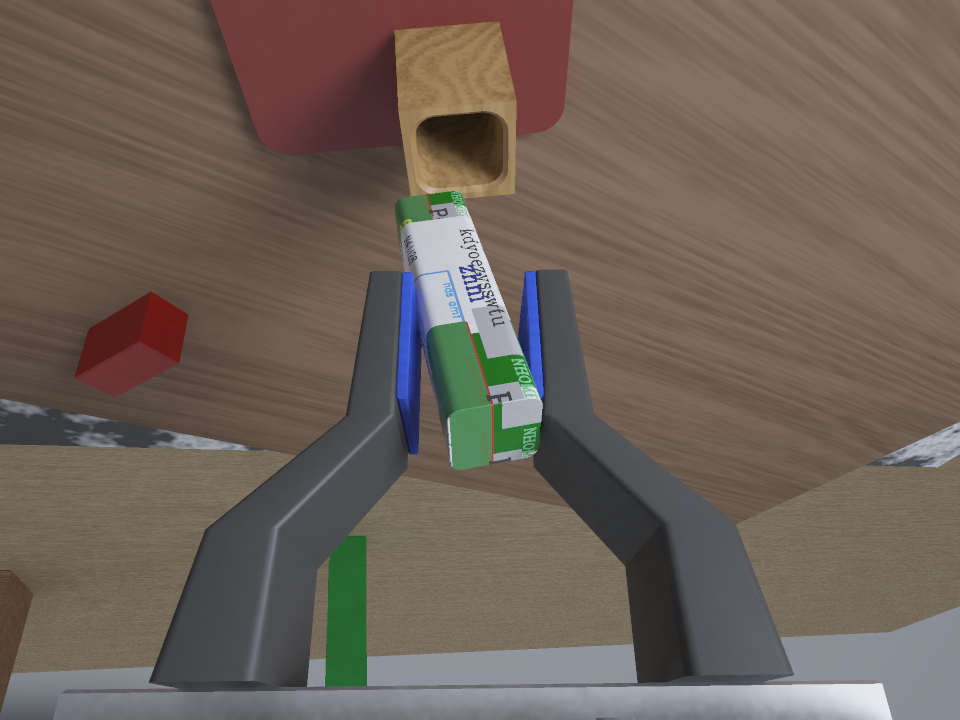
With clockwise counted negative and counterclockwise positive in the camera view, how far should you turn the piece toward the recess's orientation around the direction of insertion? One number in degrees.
+3°
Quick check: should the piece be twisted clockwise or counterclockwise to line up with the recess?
counterclockwise
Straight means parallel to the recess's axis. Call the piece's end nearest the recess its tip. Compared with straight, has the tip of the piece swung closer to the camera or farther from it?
farther
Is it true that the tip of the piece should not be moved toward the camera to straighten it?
No
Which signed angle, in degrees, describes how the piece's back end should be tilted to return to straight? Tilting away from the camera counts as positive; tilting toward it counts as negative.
+9°
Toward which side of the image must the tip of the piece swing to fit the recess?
Right
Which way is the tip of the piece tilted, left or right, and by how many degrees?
Left, 7 degrees
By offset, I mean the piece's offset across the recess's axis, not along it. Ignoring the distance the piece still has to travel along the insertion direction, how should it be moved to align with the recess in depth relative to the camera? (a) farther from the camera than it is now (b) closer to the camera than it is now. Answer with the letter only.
b
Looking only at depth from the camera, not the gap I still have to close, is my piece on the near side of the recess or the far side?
It's on the far side.
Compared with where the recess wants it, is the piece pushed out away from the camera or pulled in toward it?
Pushed out
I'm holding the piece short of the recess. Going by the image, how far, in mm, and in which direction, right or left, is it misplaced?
8.2 mm, left
